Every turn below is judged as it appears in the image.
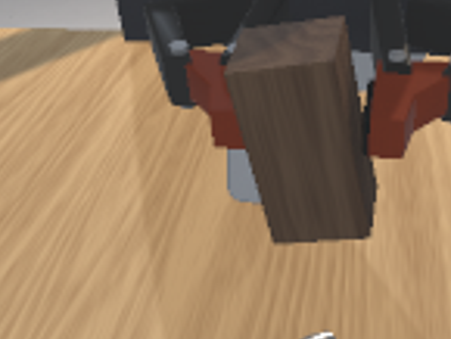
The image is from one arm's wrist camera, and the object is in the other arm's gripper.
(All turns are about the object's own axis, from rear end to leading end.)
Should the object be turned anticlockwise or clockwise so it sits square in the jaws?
clockwise
